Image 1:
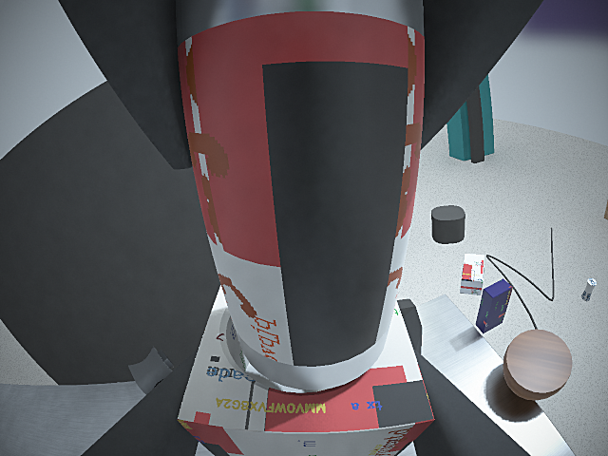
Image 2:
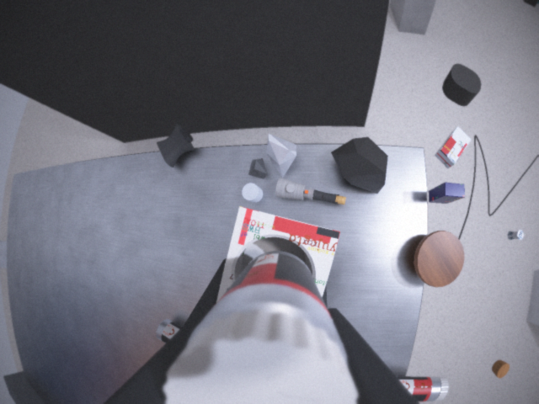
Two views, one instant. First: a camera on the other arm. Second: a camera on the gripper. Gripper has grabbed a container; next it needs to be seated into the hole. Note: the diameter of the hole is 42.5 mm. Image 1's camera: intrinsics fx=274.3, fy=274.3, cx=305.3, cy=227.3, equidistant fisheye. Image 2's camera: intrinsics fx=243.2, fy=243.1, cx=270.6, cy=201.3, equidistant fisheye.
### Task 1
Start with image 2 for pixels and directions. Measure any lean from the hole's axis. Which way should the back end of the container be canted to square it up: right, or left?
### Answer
It should be canted right.

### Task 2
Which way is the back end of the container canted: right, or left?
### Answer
It's canted left.

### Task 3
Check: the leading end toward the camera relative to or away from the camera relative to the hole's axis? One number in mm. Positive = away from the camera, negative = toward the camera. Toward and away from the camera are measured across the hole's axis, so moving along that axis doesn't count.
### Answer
4.5

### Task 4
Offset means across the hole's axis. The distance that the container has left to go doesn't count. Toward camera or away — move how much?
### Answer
4.5 mm toward the camera.

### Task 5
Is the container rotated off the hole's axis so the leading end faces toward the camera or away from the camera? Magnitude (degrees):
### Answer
0 degrees
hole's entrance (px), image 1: (301, 321)
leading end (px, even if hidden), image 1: (312, 329)
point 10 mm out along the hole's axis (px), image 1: (301, 295)
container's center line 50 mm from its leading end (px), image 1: (304, 125)
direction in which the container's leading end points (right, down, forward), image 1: [0.04, 0.87, 0.49]
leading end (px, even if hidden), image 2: (277, 285)
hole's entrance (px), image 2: (273, 276)
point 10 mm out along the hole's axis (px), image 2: (273, 281)
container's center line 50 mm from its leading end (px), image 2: (271, 325)
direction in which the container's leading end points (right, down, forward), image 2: [0.06, 0.06, 1.00]
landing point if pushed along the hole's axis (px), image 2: (277, 284)
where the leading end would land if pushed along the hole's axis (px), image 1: (312, 332)
